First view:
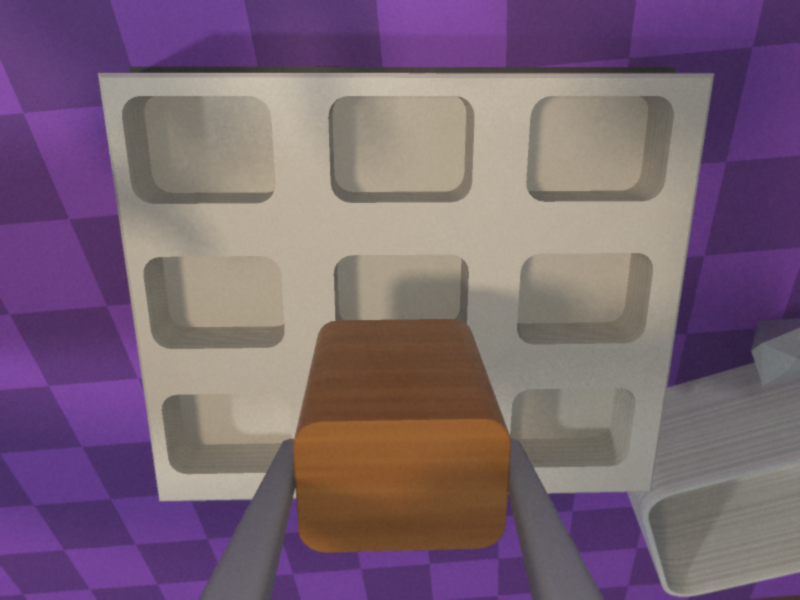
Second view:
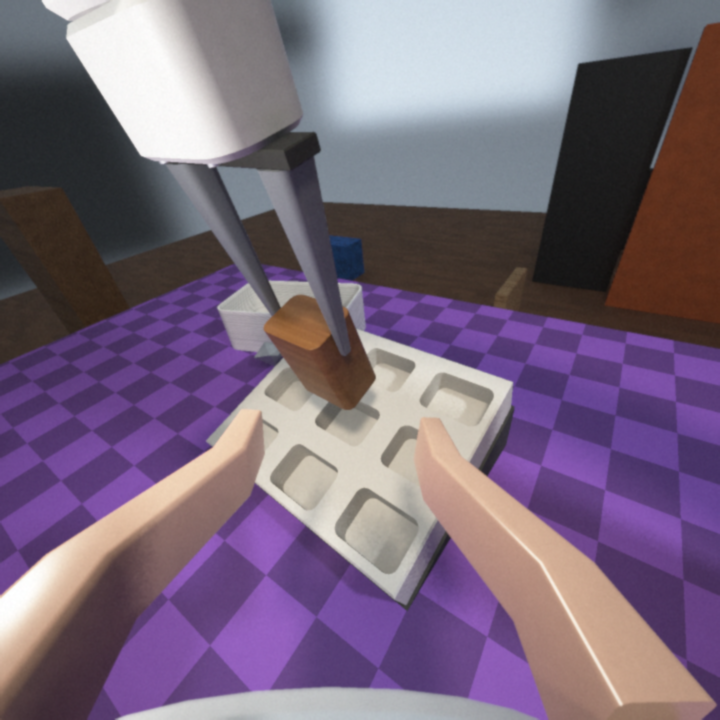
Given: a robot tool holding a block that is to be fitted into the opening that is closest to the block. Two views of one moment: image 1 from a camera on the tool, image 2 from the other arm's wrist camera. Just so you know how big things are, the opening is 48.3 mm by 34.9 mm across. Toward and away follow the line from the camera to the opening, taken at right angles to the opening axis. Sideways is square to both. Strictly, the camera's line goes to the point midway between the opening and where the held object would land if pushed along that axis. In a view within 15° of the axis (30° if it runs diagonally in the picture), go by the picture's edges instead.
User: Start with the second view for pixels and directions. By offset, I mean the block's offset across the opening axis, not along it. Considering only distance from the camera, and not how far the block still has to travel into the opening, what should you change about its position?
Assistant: Move it closer to the camera

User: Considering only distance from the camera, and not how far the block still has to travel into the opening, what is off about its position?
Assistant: It is too far from the camera

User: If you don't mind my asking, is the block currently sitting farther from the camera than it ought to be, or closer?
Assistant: farther

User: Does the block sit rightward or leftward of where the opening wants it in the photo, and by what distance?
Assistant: Rightward, 9.4 mm

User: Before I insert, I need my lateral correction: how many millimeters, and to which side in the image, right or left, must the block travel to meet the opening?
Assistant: 9.4 mm, left

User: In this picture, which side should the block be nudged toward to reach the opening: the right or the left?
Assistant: It should be nudged toward the left.
